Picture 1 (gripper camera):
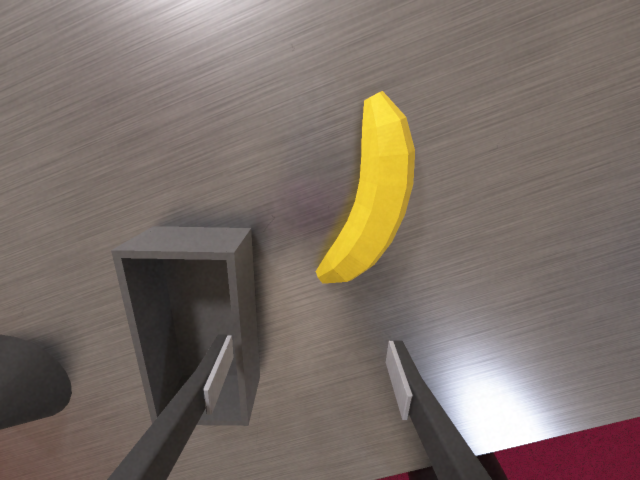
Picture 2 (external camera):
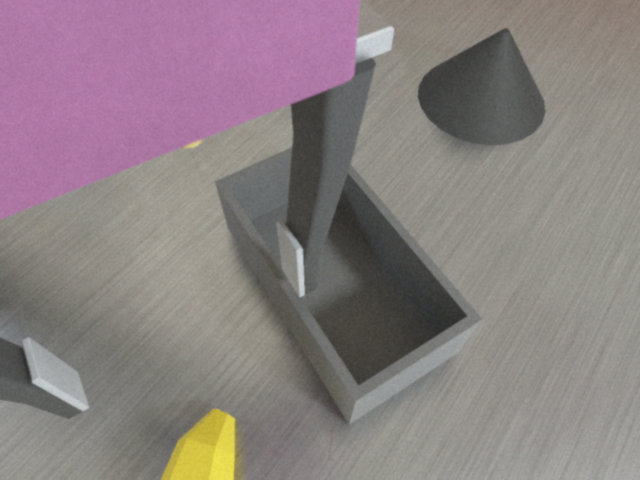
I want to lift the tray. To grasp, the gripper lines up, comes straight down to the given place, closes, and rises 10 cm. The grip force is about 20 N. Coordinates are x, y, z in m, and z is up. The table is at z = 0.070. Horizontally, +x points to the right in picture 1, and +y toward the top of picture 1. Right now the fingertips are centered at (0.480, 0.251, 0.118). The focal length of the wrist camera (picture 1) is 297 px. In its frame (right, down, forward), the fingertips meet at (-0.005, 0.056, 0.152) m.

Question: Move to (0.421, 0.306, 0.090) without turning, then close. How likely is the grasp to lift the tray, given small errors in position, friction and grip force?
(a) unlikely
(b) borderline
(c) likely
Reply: b
